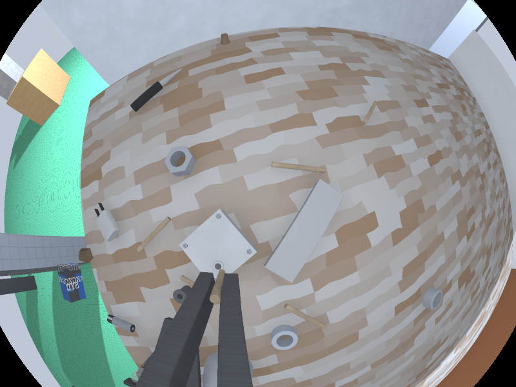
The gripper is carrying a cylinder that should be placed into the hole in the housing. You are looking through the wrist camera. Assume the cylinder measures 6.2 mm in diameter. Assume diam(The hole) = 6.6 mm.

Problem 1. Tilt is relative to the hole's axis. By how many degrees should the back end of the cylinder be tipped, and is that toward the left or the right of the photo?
7°, toward the left.
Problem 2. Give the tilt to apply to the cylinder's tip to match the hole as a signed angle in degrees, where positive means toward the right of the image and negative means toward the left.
+7°
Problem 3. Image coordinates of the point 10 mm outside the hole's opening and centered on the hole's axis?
[215, 269]
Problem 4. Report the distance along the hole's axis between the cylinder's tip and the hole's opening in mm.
Unclear at this size: about 6 to 25 mm. A closer look would settle it.
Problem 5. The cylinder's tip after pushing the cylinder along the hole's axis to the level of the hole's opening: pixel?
[223, 270]
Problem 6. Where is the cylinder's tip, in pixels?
[222, 272]
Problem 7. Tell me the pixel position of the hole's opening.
[218, 266]
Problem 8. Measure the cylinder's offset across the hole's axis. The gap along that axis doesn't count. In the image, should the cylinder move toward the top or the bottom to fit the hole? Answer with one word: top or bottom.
top
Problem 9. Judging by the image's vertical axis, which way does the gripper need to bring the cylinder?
Up
